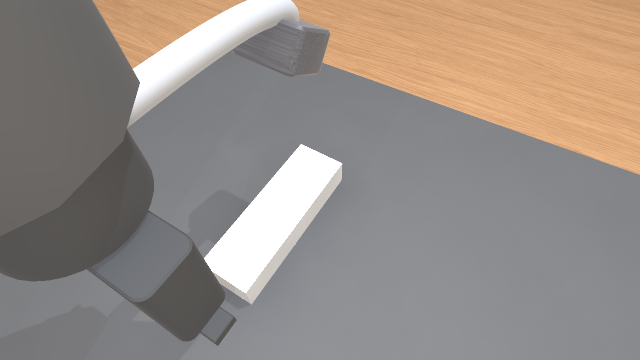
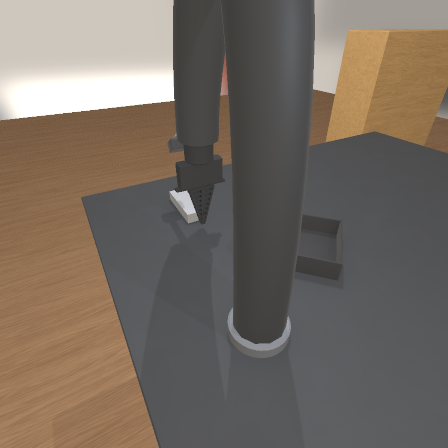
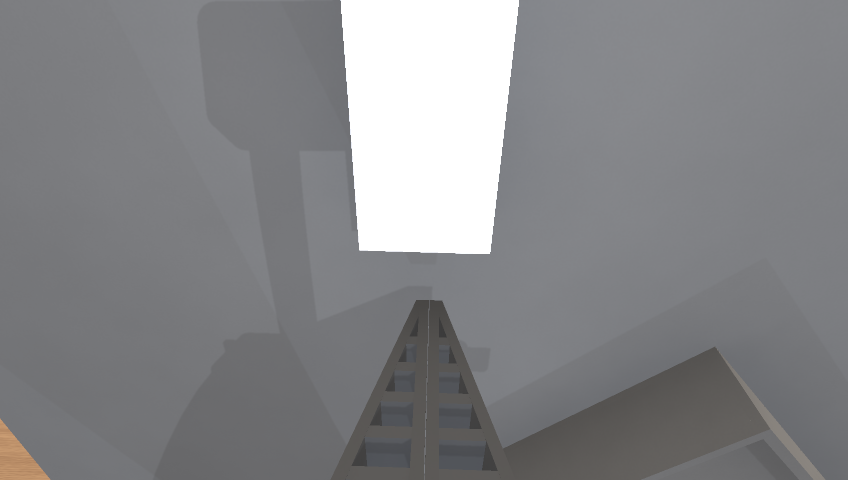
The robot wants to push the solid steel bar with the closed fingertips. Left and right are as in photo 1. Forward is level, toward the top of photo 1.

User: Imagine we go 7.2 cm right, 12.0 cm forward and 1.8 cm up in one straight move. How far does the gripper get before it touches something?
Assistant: About 2.7 cm
